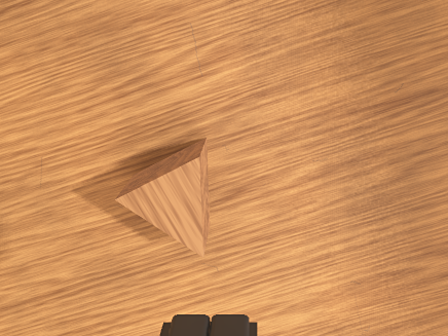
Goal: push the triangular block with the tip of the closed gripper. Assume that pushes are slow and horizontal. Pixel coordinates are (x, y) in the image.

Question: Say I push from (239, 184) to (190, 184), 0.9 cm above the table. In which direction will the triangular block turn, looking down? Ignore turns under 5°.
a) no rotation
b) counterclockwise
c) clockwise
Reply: a
